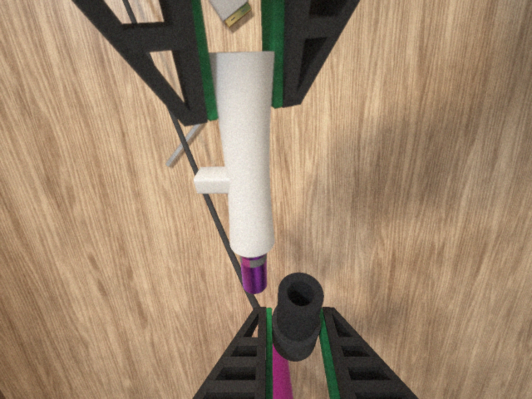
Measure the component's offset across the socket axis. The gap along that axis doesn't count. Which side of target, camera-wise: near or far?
Far.

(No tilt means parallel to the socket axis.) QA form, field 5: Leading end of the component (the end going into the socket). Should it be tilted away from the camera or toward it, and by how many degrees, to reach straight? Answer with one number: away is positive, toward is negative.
9°

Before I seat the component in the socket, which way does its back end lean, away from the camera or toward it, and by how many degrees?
Away from the camera, by 9 degrees.

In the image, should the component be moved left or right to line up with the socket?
Right

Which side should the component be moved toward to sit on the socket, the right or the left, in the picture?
right
